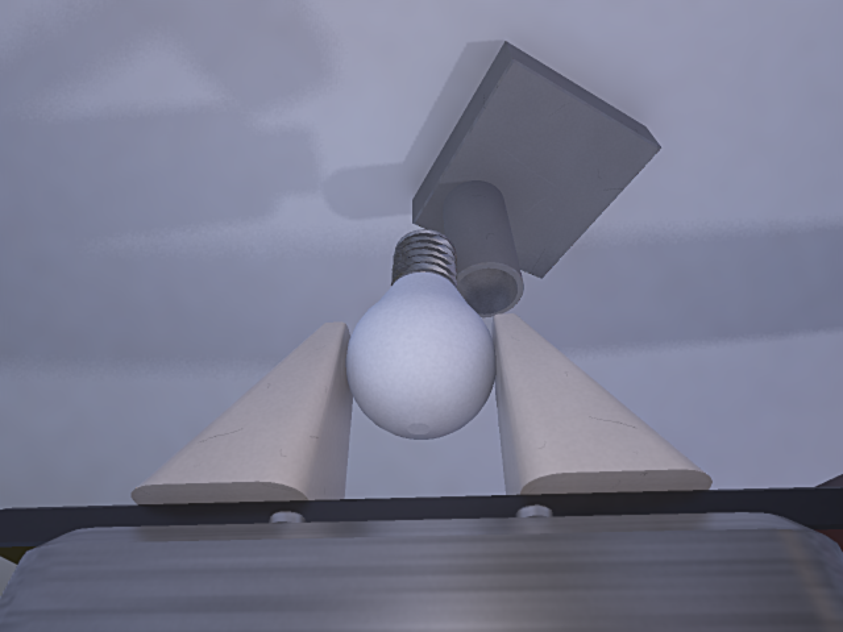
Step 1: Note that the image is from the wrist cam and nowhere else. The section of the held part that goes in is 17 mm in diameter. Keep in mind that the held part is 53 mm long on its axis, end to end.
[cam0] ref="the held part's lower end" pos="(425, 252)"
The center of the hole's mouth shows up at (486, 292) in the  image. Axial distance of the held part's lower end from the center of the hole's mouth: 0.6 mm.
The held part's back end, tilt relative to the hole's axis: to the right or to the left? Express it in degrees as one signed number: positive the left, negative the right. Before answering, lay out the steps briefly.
Leading end at (425, 252)
50 mm back along its center line: (419, 415)
If it were straight, that would be at (428, 409)
The difference has a component of 10.7 px to the left
At about 5.0 px/mm, that's 10.7 / 5.0 = 2.1 mm
Its back end leans asin(2.1 / 50) = 2° that way, so its leading end points to the right
Answer: +2

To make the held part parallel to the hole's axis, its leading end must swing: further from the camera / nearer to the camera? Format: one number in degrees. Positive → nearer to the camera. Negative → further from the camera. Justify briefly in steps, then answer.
If it were straight, the held part would be seen about 38° from end-on
It's seen about 41° from end-on
Its back end leans 41 - 38 = 3° further from the camera, so its leading end points nearer to the camera
Answer: -3

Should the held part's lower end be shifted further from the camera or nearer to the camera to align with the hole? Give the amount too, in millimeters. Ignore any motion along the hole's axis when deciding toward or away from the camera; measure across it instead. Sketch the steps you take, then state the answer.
Leading end at (425, 252), hole at (486, 292)
Gap along the axis ≈ 0.6 mm
Pushed straight in, it lands at (425, 251)
Its miss has a component of 46.9 px nearer to the camera
Scale that way ≈ 2.71 px/mm
Offset = 46.9 / 2.71 = 17.3 mm
Answer: 17.3 mm further

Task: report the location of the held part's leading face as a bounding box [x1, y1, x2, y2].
[396, 229, 453, 273]

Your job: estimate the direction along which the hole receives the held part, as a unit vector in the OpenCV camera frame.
[-0.01, -0.71, 0.70]

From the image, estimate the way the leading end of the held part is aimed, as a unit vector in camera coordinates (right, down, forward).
[0.03, -0.74, 0.67]

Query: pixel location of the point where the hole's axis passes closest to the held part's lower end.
(486, 293)
